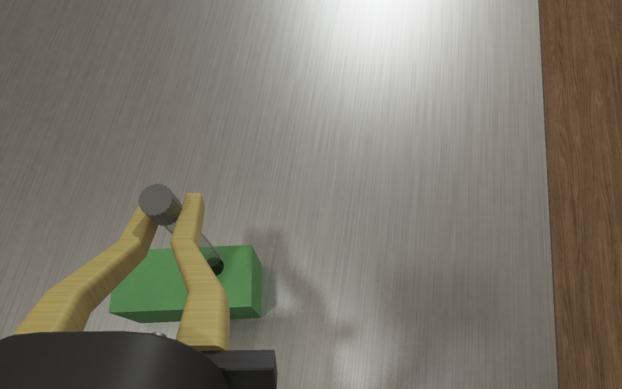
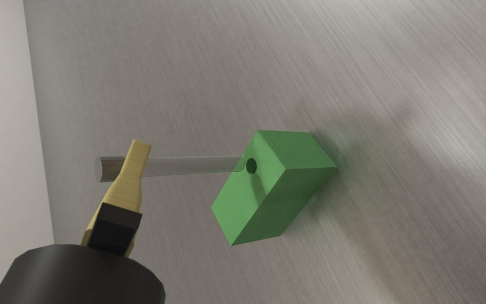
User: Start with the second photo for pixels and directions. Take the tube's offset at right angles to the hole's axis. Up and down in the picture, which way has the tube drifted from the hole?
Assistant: Up
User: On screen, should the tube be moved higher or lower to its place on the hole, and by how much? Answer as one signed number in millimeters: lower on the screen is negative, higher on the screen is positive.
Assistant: -2.0 mm
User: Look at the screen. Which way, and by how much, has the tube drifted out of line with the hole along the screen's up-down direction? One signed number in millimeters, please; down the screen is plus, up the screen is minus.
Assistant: -2.0 mm
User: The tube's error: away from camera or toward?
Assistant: Away from the camera.
